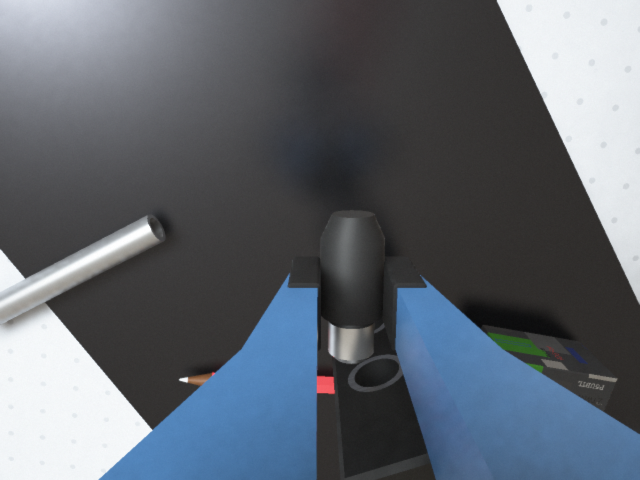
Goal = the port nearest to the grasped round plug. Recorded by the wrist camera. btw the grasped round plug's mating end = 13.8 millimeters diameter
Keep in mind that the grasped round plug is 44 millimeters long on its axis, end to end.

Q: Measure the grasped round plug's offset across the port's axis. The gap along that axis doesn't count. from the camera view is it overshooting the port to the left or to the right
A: to the left
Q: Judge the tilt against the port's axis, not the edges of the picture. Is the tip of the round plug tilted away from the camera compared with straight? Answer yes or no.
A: no
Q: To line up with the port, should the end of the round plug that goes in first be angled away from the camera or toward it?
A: away
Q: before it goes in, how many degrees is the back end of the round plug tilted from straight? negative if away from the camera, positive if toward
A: -2°
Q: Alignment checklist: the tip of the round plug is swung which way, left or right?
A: left
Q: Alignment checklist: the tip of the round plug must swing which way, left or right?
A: right
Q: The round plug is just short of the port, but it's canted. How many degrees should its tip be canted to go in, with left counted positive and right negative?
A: -20°
